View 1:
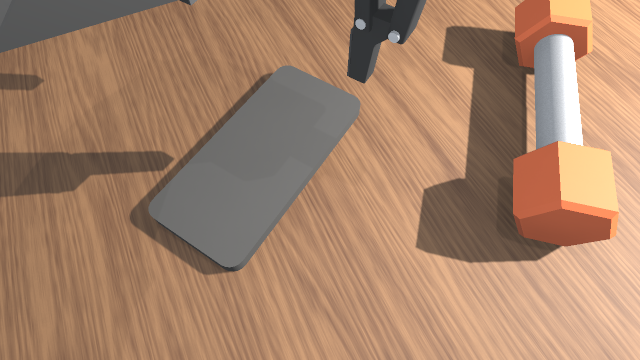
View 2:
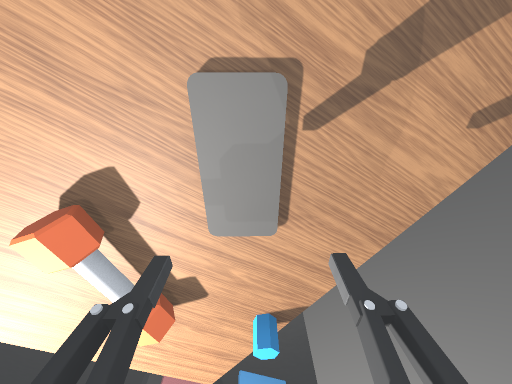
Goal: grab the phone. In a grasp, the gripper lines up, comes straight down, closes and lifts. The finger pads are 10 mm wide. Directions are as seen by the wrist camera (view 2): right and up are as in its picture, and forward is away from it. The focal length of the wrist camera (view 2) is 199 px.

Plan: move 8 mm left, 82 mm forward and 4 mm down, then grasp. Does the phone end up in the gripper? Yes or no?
No

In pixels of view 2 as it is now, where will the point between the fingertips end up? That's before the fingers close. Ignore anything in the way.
[245, 236]

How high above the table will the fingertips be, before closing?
4 mm
